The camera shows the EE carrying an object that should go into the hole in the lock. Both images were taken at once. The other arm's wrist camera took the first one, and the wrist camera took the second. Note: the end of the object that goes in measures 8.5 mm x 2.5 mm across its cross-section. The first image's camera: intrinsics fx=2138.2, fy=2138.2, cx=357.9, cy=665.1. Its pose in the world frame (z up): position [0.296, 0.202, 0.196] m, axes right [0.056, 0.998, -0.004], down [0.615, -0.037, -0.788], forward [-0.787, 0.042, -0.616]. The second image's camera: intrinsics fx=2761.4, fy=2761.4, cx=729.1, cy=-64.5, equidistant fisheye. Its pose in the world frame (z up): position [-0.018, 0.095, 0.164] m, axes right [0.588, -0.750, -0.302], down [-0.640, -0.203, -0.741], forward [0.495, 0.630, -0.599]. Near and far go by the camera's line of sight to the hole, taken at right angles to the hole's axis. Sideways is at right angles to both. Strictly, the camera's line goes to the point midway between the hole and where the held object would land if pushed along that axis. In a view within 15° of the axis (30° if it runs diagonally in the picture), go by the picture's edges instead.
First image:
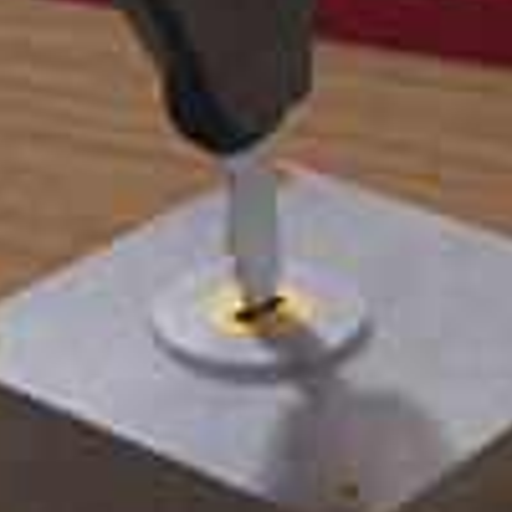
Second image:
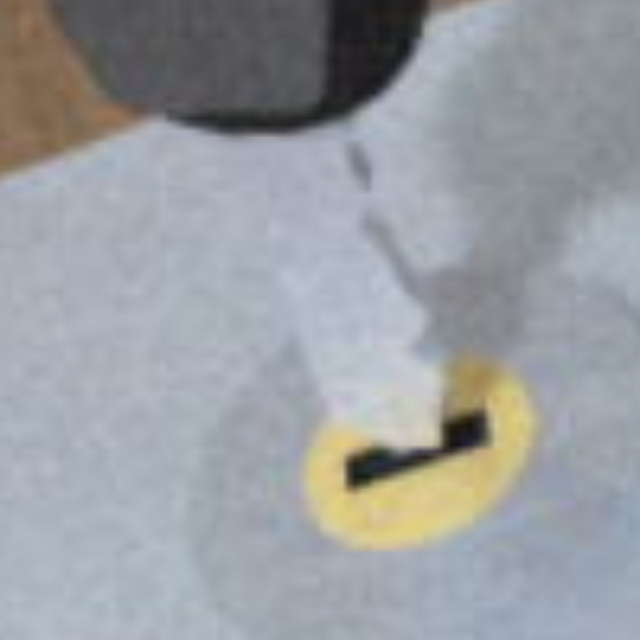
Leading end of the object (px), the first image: (255, 303)
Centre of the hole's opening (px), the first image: (258, 308)
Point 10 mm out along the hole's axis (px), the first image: (256, 243)
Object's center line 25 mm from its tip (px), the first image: (239, 143)
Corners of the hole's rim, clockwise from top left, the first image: (228, 318), (271, 293), (288, 299), (245, 324)
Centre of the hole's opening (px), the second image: (417, 450)
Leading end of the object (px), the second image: (421, 433)
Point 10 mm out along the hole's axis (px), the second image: (350, 339)
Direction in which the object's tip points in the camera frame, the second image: [0.20, 0.79, 0.57]
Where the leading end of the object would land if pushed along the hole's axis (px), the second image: (428, 446)
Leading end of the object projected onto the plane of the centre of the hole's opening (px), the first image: (255, 310)

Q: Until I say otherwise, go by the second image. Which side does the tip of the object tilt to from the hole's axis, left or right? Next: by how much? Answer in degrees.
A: Left, 6.7°

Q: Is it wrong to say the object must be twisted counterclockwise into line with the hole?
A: No

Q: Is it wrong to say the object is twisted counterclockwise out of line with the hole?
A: Yes

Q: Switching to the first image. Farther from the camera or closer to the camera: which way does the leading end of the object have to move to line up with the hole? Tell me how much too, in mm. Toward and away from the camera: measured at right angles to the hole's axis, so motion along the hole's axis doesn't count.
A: Farther, 0.6 mm
